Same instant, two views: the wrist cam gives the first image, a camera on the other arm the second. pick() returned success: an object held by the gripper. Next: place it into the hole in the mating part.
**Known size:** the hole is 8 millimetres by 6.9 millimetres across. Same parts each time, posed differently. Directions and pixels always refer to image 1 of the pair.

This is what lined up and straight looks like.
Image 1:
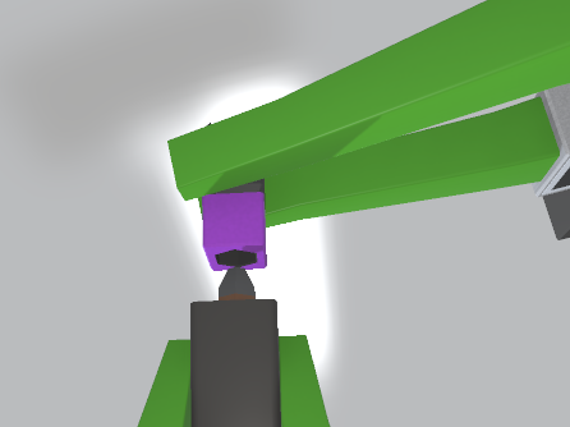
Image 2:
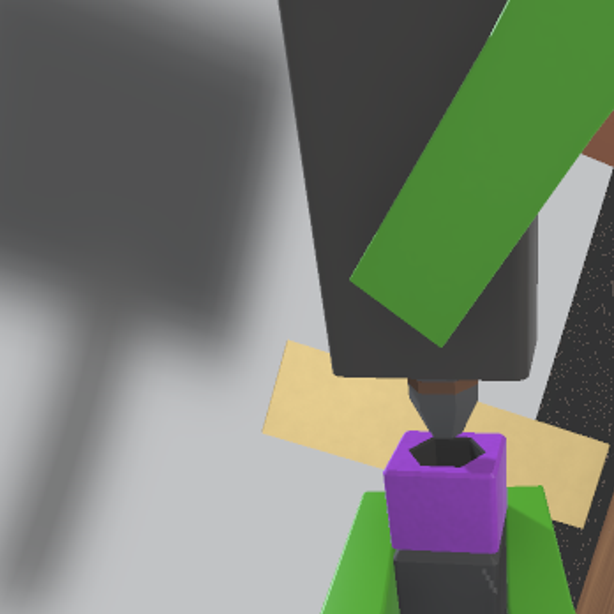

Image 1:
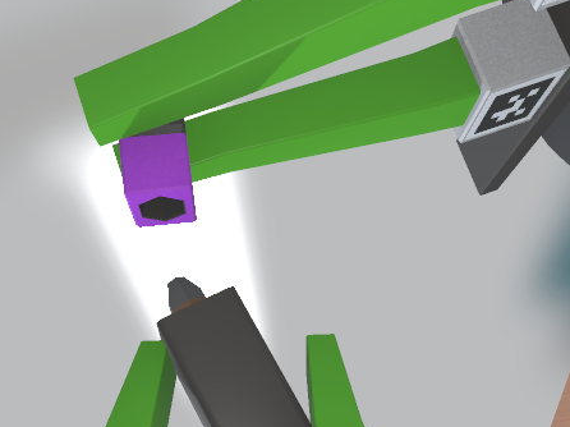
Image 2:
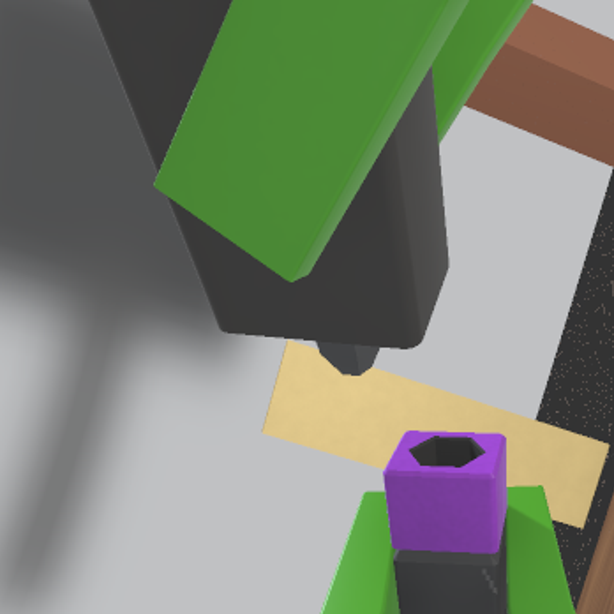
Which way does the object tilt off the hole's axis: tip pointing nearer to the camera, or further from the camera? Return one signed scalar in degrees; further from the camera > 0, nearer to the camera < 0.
3
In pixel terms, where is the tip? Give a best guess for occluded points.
(175, 281)
